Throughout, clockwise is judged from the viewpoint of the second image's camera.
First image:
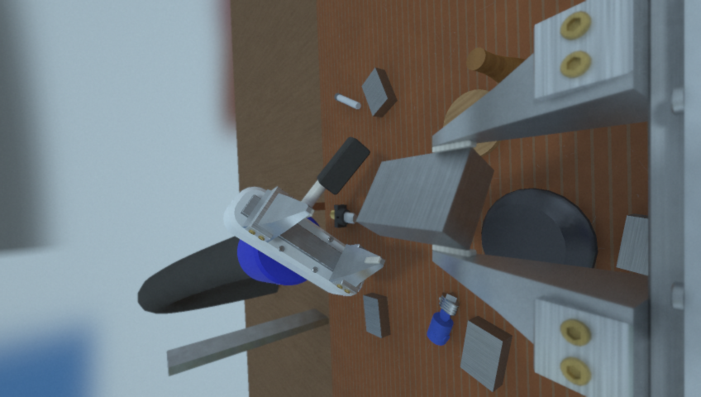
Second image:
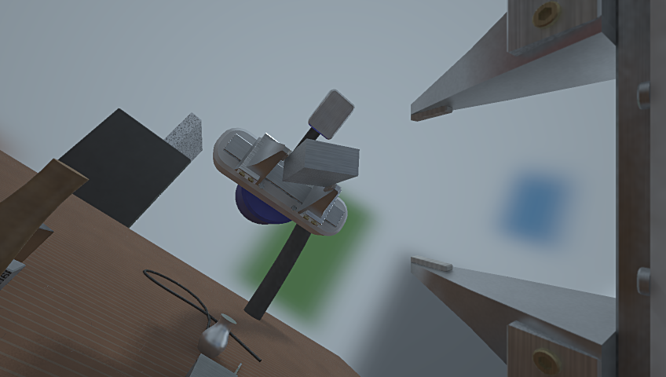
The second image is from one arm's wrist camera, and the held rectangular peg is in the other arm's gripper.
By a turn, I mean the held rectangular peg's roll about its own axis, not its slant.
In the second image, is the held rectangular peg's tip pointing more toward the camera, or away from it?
toward
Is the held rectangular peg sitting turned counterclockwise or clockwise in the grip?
counterclockwise
